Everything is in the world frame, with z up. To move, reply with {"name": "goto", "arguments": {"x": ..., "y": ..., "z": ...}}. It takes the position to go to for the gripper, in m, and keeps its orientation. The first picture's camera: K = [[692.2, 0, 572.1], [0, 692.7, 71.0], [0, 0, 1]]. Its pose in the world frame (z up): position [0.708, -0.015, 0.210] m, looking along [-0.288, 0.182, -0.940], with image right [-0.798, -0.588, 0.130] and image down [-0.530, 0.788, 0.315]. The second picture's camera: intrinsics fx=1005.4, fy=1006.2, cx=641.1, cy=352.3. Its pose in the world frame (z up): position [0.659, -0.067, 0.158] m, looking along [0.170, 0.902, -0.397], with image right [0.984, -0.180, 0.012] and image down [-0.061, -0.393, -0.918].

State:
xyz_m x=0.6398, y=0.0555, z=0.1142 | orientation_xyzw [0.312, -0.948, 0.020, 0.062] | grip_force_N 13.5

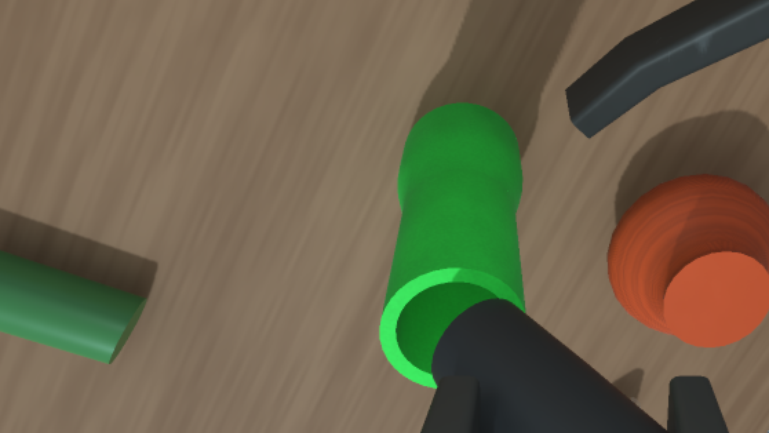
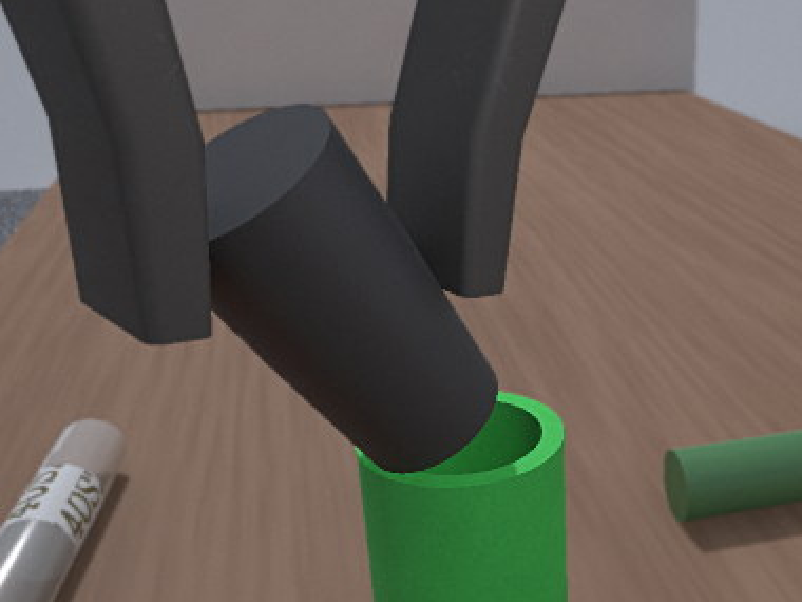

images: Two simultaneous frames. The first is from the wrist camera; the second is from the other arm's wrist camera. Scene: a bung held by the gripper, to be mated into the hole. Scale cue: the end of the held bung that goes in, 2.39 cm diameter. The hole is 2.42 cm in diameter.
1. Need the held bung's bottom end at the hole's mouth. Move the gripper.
{"name": "goto", "arguments": {"x": 0.6439, "y": 0.0587, "z": 0.1085}}

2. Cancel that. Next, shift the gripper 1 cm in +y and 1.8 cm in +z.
{"name": "goto", "arguments": {"x": 0.6398, "y": 0.0655, "z": 0.1322}}
